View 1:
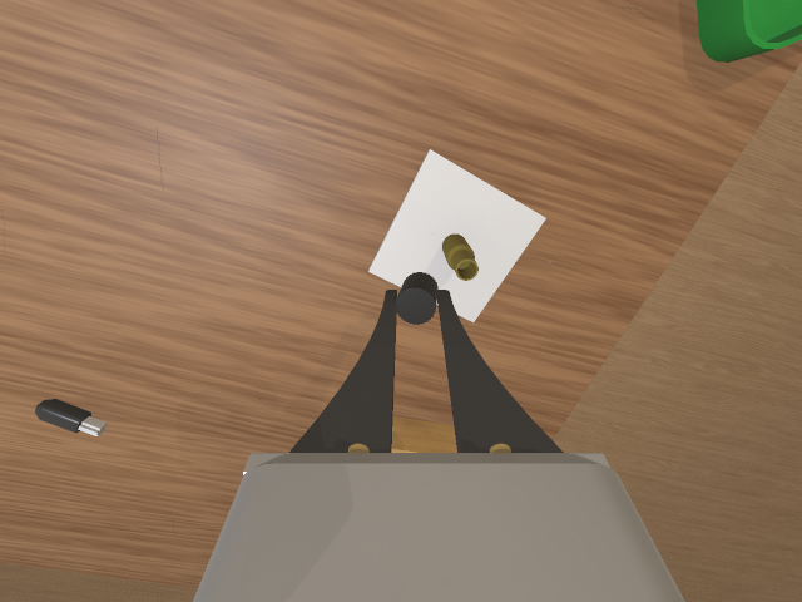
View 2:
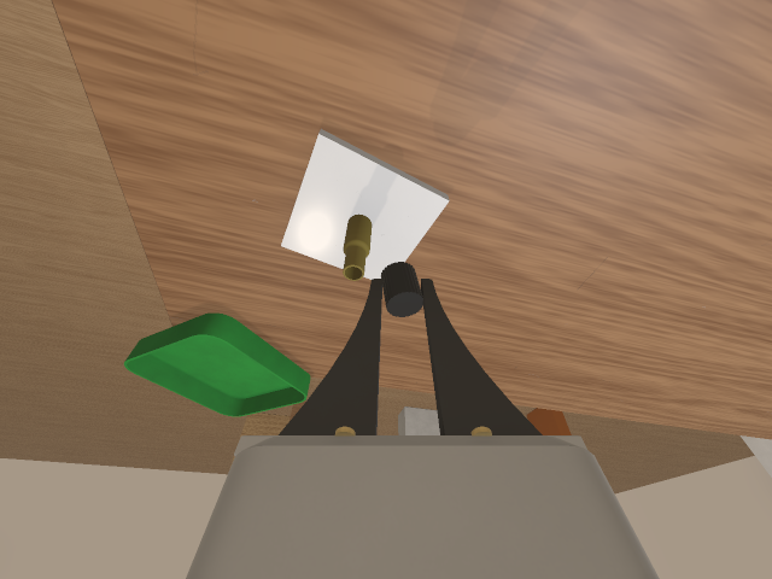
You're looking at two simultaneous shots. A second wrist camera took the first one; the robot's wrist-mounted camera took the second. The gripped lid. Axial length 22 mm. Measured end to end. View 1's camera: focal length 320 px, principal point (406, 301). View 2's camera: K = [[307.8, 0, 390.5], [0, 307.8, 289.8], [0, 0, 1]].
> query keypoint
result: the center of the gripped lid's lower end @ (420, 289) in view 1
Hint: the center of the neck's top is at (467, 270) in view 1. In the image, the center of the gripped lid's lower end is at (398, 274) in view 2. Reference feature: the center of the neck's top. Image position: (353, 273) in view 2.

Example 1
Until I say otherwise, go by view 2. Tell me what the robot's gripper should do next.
Swing the gripped lid's tail end 9° to the left, pivoting on its leading end. Move the gripped lid 24.6 mm to the left and 9.2 mm away from the viewer. Then slide it straight on.

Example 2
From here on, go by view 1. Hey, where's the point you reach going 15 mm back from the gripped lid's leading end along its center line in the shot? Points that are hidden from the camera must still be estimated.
(417, 300)

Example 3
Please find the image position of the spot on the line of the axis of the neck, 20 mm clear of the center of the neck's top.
(474, 284)

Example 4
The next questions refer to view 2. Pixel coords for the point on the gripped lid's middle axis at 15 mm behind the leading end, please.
(402, 295)

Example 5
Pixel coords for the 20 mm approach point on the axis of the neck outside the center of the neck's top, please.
(350, 299)

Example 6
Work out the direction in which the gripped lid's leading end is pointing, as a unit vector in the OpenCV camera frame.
[-0.14, -0.72, 0.68]

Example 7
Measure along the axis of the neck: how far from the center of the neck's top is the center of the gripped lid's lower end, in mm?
8.9 mm

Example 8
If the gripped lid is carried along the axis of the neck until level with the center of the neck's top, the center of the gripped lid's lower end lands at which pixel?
(397, 263)

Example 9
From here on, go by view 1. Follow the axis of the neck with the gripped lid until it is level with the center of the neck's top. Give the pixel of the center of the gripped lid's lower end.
(419, 282)
